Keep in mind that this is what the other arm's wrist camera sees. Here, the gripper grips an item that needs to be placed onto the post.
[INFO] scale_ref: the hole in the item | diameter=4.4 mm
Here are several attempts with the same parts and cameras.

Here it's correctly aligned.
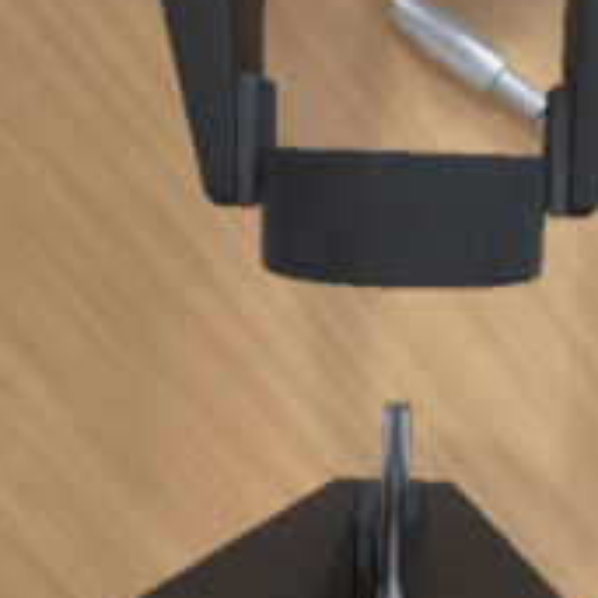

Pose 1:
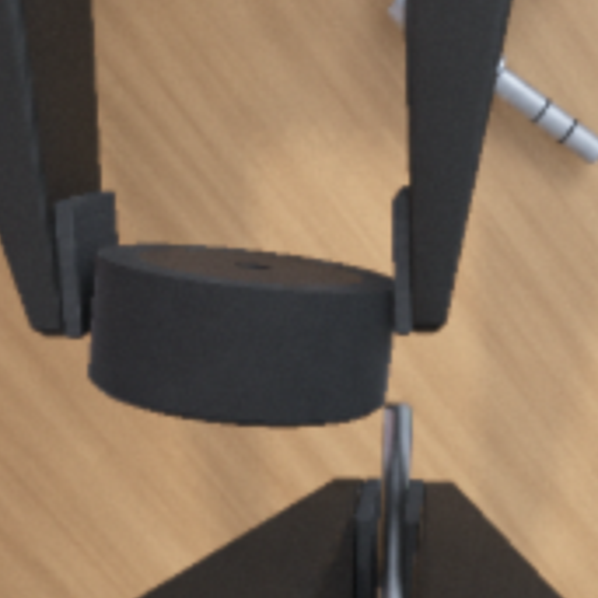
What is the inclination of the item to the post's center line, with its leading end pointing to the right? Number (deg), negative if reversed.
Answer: -5

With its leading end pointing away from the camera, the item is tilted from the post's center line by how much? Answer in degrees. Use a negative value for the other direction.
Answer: 1

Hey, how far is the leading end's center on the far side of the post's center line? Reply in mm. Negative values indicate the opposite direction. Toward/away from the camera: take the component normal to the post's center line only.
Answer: -6.8

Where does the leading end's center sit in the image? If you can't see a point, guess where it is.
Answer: (239,389)

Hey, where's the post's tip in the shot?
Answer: (398,402)

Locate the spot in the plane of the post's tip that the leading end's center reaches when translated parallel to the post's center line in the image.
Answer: (239,412)

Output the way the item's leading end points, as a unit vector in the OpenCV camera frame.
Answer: [-0.13, 0.98, 0.16]

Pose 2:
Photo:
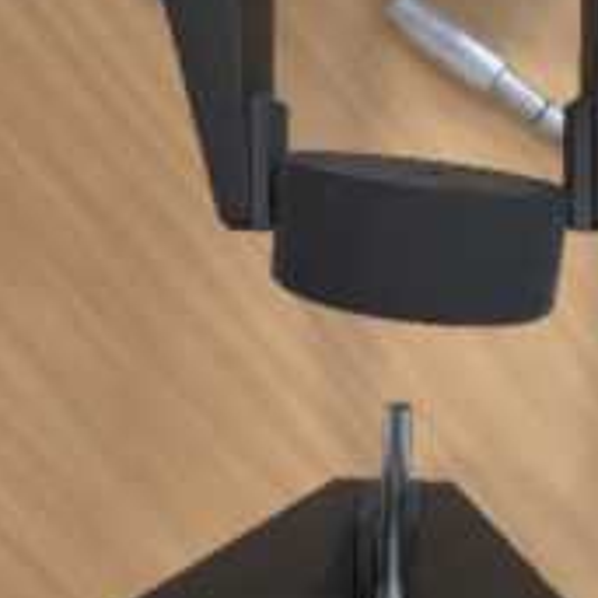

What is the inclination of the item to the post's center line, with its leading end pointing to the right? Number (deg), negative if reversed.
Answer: -5

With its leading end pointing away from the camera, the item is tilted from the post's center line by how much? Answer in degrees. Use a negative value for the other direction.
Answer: 4

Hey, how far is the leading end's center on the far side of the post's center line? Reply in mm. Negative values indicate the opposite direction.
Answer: -2.8

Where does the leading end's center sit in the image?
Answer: (412,292)

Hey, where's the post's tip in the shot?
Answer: (398,402)

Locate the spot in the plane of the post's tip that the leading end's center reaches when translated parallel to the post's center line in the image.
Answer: (409,407)

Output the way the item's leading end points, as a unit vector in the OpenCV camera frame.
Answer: [-0.12, 0.97, 0.23]
